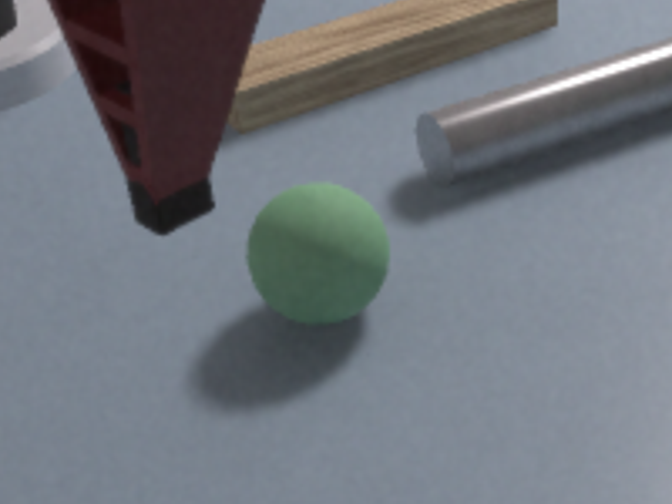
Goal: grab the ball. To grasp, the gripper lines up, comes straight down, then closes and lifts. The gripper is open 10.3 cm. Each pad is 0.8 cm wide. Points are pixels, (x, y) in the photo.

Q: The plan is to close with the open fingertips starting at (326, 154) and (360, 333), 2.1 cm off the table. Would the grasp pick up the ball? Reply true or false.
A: true
